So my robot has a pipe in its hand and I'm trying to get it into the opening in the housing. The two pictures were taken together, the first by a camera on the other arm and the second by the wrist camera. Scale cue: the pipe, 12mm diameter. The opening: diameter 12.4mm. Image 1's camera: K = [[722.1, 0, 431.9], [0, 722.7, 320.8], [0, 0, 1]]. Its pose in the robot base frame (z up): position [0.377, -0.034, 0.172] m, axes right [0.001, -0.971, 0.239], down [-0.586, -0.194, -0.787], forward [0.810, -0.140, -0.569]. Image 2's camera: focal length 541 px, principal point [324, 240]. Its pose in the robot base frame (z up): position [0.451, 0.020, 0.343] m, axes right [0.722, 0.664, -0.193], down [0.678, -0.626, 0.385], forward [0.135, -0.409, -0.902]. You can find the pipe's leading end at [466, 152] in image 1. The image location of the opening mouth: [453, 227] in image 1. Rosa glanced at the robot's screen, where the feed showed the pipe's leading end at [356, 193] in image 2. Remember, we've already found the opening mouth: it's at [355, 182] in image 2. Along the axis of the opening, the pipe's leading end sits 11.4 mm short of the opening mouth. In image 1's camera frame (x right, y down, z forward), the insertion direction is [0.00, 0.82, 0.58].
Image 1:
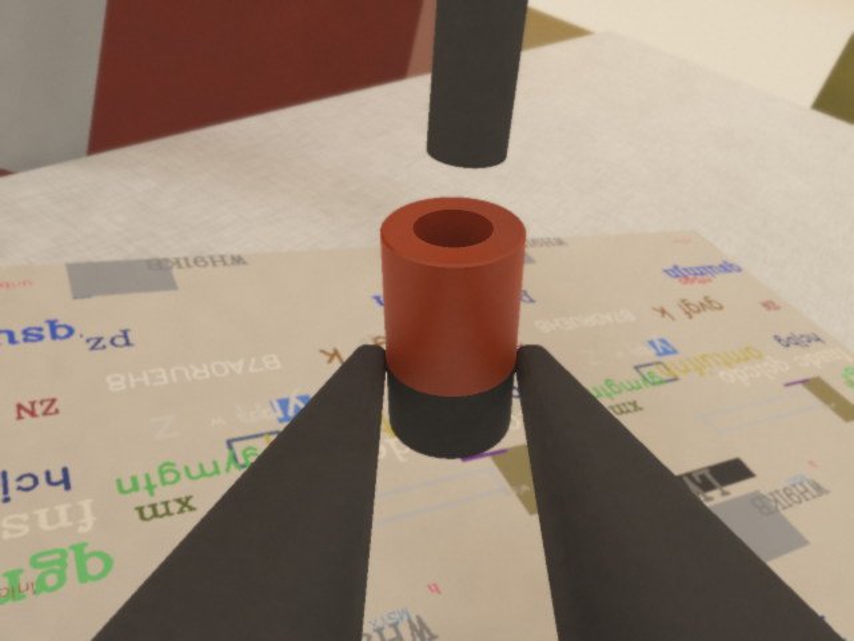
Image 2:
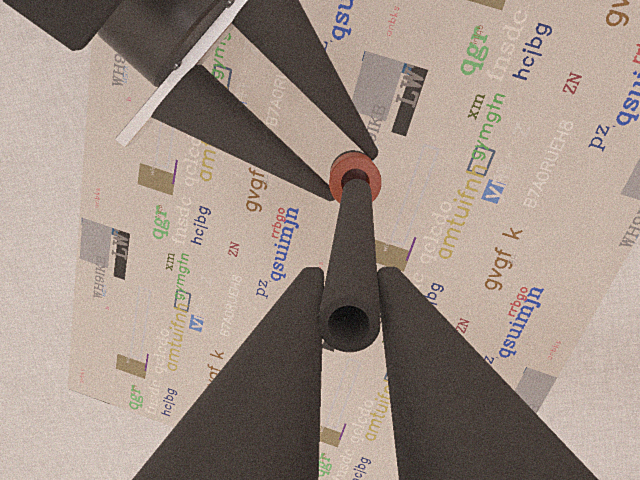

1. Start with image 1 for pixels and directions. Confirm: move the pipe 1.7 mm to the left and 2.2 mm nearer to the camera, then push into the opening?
Not yet. Tilt the pipe's rear end 4.1° to the left, pivoting on its tip. Then make that move, and push it straight in.
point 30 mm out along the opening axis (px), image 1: [456, 22]
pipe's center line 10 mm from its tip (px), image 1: [473, 83]
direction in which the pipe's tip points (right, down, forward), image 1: [-0.07, 0.81, 0.58]
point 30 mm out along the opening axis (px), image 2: [358, 193]
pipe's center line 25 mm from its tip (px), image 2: [356, 206]
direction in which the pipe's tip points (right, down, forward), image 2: [0.07, -0.28, 0.96]
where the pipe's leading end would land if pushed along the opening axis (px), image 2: [355, 189]
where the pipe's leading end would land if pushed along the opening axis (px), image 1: [464, 221]
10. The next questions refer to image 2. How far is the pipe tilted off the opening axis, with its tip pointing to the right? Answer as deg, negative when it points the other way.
2.8
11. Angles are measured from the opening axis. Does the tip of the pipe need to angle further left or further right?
Further left
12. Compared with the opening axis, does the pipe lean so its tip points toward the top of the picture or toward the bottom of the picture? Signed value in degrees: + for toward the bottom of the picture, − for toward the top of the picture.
-3.0
